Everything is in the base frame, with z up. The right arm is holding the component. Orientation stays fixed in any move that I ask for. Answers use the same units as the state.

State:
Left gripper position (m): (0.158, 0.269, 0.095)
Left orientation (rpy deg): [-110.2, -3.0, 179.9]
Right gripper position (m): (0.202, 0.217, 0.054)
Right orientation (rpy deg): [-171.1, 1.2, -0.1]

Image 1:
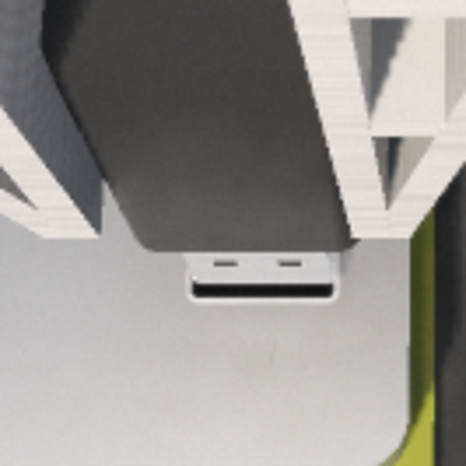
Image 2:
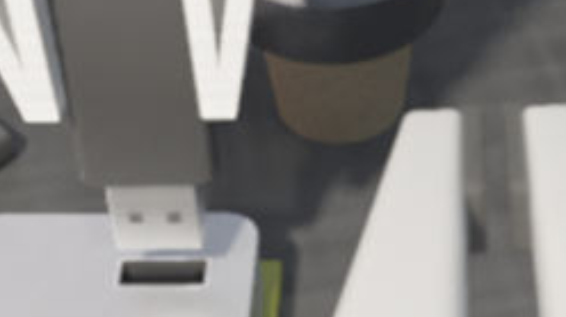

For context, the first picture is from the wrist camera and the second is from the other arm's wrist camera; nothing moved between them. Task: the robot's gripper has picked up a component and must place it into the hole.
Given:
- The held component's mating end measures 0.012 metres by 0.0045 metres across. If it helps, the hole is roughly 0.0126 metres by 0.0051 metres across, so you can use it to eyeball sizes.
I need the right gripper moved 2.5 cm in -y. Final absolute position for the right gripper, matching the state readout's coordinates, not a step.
(0.202, 0.192, 0.054)

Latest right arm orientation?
[-171.1, 1.2, -0.1]
